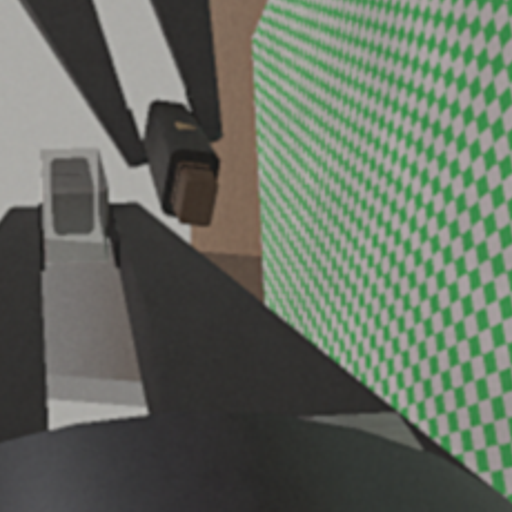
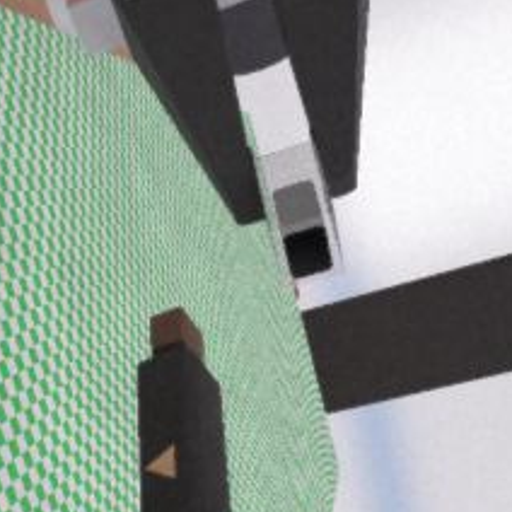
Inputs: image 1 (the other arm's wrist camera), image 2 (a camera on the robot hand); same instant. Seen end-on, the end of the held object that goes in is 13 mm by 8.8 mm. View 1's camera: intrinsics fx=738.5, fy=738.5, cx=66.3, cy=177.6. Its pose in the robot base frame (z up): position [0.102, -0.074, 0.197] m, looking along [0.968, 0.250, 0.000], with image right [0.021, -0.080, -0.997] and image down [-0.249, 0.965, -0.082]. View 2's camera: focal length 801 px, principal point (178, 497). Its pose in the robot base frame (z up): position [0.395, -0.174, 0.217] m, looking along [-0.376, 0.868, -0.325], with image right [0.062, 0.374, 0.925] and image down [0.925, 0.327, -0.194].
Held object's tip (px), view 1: (198, 203)
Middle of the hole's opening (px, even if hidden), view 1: (69, 183)
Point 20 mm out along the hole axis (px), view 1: (65, 155)
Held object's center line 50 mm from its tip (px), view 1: (174, 150)
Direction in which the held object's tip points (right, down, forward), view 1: [-0.01, 0.31, -0.95]
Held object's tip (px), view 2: (176, 325)
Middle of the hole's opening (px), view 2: (308, 253)
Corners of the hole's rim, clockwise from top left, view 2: (281, 236), (325, 223), (333, 269), (292, 280)
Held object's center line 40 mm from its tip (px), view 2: (185, 475)
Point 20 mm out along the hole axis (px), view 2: (324, 319)
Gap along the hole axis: 2 mm
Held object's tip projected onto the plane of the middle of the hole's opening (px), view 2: (175, 318)
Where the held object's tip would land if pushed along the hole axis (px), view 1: (200, 207)
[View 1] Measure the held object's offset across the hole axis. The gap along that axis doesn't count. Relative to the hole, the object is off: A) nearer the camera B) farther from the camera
B
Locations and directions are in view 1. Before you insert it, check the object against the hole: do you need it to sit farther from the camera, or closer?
Closer
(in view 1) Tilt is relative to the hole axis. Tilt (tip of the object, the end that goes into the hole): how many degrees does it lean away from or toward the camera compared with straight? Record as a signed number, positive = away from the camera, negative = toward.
-5°
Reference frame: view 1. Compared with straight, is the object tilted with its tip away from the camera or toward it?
It's tilted with its tip toward the camera.
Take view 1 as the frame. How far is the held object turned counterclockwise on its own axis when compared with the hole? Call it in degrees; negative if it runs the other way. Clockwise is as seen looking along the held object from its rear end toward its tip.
9
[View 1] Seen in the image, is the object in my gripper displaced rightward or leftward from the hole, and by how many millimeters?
Rightward, 29 mm
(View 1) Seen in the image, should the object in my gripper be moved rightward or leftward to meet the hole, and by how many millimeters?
Leftward, 29 mm
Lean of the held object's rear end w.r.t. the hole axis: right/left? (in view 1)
Right
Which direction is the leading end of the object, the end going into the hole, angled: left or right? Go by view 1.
left
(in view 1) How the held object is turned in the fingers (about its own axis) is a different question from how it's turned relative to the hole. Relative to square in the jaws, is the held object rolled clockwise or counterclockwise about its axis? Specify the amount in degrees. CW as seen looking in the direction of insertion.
Counterclockwise, 27 degrees
